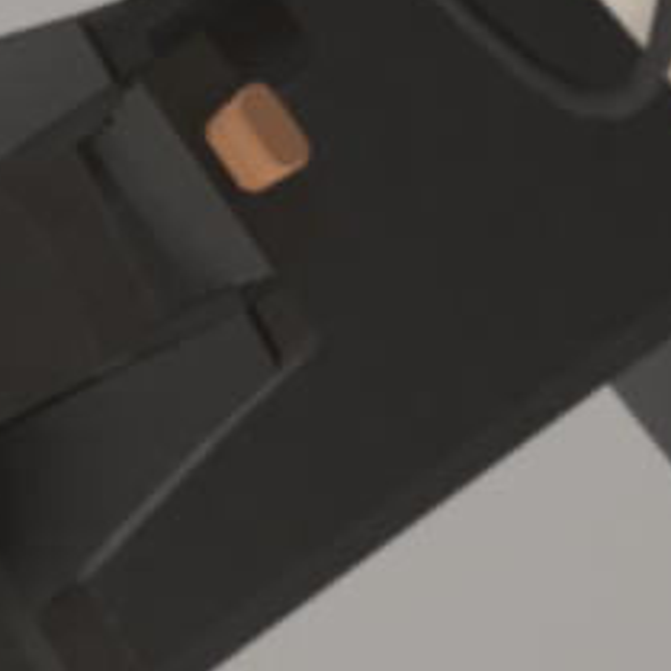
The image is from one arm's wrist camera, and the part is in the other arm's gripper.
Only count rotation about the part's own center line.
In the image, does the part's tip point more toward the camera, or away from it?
toward

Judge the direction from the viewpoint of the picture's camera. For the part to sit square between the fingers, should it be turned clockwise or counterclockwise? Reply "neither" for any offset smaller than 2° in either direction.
clockwise

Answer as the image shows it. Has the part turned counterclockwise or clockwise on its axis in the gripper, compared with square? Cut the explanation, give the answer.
counterclockwise
